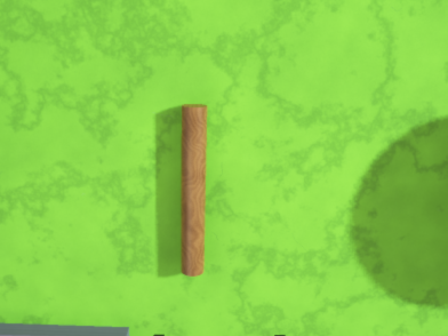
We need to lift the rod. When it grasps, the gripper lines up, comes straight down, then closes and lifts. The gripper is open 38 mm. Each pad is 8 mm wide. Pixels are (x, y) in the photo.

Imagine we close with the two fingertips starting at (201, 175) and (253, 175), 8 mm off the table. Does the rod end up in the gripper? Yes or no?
No
